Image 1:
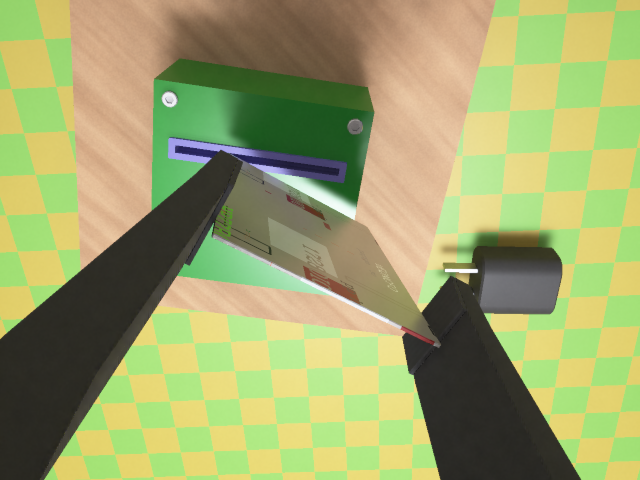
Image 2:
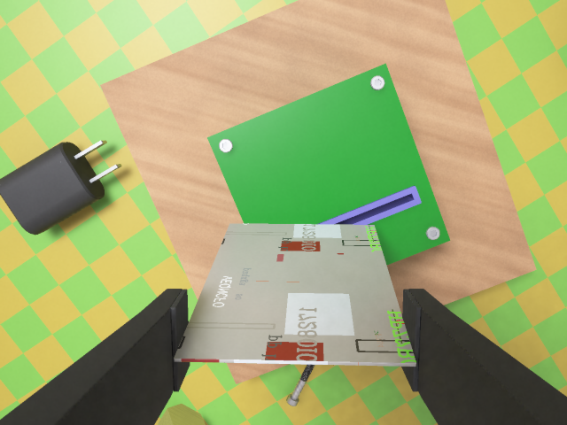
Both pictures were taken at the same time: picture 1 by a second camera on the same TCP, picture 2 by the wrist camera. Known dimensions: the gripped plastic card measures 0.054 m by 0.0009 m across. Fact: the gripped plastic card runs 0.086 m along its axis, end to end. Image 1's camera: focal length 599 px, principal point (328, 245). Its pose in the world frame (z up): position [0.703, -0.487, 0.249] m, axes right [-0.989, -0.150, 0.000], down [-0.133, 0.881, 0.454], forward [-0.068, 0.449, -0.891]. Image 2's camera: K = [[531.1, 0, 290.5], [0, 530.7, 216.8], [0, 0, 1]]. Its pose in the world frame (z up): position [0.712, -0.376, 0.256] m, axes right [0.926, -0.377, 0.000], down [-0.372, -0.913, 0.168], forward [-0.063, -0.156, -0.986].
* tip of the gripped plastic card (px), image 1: (299, 191)
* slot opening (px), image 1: (257, 160)
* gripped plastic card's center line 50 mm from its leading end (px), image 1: (314, 238)
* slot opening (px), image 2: (344, 223)
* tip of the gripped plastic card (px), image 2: (301, 225)
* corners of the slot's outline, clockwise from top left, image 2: (276, 247), (411, 193), (414, 199), (279, 253)
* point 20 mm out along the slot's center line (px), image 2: (350, 233)
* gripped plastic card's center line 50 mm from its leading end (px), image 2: (298, 287)
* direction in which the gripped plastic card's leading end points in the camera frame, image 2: [0.04, -0.34, 0.94]
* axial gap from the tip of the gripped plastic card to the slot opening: 6 mm
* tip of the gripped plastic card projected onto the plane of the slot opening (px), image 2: (301, 222)
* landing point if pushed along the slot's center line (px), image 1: (300, 185)
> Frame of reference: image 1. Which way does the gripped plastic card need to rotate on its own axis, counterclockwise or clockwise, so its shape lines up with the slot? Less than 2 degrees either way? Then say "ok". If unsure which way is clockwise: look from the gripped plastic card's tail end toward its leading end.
counterclockwise
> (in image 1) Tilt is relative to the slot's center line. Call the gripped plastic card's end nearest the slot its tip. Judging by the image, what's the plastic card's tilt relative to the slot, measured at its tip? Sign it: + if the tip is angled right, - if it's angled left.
-5°
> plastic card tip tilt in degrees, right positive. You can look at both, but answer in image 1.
-5
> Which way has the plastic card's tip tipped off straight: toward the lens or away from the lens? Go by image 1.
Away from the lens, by 9°.
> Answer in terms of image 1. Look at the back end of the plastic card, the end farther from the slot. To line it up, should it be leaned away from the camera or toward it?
Away
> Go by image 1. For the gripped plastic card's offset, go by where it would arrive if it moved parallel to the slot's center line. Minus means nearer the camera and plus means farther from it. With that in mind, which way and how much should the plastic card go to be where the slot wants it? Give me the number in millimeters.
-5 mm
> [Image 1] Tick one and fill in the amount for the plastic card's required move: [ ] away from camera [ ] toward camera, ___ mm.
Toward camera, 5 mm
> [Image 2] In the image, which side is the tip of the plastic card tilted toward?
Right
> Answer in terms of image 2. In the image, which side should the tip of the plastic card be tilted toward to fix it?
Left
